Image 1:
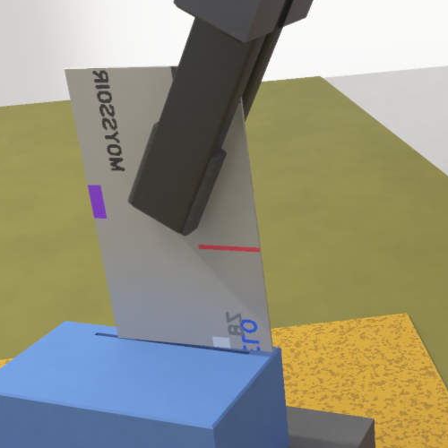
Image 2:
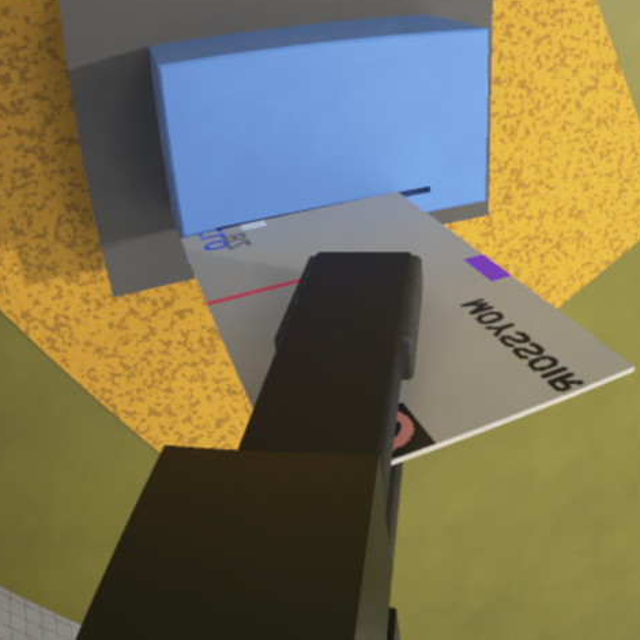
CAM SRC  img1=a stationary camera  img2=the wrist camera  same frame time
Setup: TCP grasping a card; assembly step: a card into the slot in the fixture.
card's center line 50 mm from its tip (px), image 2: (377, 310)

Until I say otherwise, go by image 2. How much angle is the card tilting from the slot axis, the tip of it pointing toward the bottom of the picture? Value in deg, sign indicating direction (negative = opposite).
0

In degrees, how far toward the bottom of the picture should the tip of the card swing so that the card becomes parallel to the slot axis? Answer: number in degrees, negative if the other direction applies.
0
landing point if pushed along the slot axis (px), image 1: (193, 347)
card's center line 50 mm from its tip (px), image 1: (168, 191)
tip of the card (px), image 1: (193, 344)
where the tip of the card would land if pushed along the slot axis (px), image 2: (292, 213)
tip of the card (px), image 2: (293, 214)

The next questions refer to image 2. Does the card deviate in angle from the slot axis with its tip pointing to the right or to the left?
left
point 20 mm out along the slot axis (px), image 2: (355, 240)
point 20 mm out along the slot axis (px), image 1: (161, 285)

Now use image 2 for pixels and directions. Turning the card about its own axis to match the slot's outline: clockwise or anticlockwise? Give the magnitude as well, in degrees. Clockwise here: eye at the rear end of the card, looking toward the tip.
0 degrees
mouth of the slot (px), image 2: (327, 208)
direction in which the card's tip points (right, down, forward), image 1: [0.08, 0.92, 0.38]
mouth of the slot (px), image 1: (170, 343)
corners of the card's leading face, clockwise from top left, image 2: (186, 237), (392, 192), (392, 195), (187, 240)
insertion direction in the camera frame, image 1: [0.05, 0.92, 0.39]
